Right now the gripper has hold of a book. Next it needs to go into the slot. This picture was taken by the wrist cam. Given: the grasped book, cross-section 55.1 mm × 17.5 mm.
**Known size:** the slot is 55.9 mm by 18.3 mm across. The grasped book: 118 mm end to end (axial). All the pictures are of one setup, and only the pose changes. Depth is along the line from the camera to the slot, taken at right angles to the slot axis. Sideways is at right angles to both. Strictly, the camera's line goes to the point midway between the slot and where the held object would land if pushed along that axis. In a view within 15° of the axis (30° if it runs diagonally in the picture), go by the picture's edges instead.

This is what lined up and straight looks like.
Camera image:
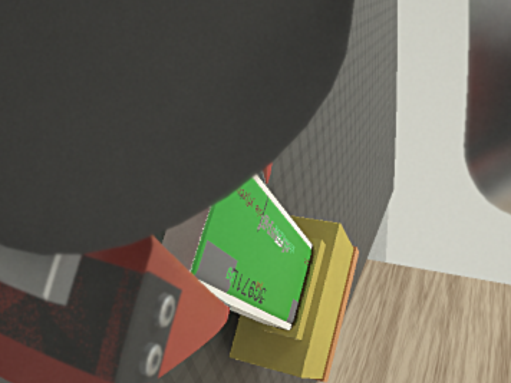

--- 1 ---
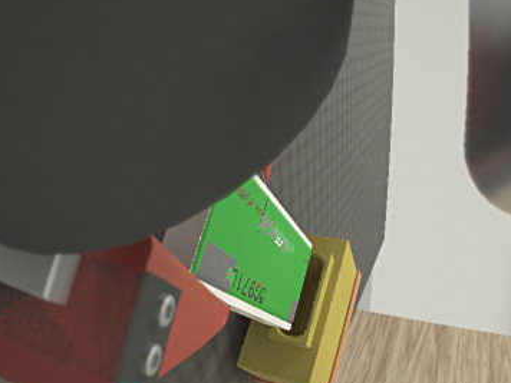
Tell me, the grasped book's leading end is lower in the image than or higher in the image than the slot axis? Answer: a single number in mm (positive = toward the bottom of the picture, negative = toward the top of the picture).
-2
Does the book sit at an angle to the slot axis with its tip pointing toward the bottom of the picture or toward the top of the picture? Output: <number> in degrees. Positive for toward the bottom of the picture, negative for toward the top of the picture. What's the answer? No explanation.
-8
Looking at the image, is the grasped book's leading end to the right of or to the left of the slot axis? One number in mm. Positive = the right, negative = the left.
-4
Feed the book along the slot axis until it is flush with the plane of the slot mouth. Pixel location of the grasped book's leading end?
x=295, y=292

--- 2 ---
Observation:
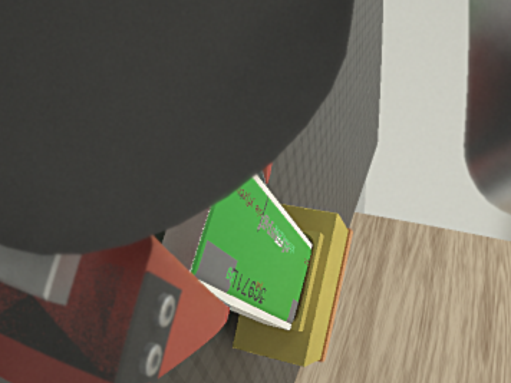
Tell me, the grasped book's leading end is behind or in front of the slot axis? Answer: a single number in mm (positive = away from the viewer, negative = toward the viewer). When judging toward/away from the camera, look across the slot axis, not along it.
-2
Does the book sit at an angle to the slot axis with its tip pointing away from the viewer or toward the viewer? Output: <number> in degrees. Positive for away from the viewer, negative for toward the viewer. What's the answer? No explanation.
-5
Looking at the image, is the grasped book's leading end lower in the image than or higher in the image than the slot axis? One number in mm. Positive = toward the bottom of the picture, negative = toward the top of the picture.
4
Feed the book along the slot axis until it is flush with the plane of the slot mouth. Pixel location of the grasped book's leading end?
x=291, y=284

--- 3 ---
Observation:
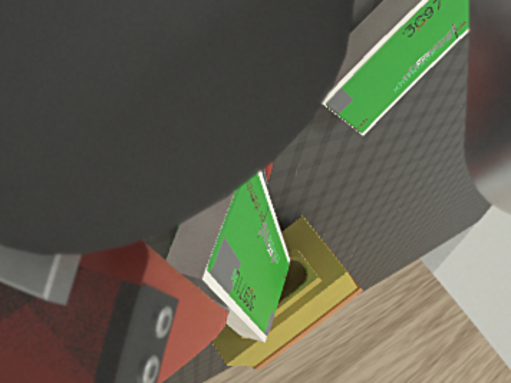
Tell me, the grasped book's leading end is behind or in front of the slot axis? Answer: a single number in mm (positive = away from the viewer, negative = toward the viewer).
-3
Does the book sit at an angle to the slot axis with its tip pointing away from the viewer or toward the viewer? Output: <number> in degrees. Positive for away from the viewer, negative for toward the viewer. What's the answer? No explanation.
5
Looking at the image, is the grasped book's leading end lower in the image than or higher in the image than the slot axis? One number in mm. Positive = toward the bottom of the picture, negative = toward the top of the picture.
3
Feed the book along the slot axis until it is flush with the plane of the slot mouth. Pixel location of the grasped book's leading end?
x=270, y=298

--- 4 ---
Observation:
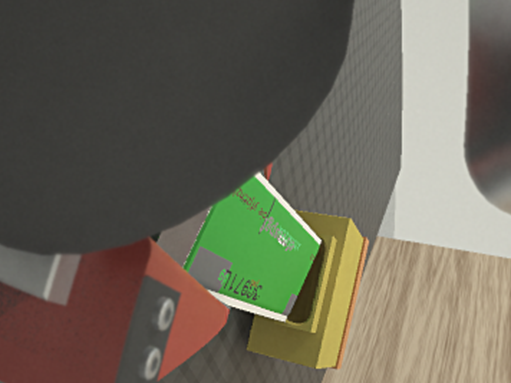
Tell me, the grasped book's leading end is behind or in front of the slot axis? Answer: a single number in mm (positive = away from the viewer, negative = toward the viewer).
3
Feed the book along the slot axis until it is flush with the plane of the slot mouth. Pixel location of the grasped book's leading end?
x=298, y=279

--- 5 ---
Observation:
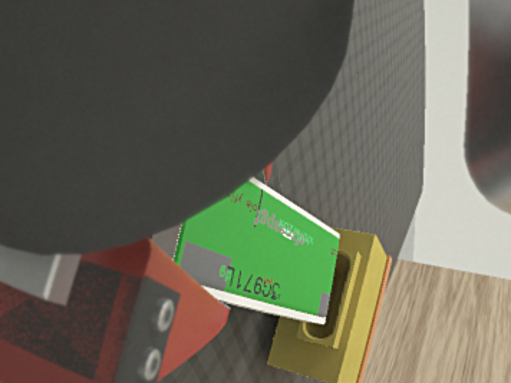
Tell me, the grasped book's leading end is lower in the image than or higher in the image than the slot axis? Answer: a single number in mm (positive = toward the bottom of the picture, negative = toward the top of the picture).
-7
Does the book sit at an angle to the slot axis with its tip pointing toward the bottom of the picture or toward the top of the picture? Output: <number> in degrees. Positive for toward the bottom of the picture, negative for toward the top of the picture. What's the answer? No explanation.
-1
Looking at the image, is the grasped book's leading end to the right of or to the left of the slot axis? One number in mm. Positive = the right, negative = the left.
2
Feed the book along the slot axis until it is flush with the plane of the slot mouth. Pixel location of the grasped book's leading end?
x=329, y=283
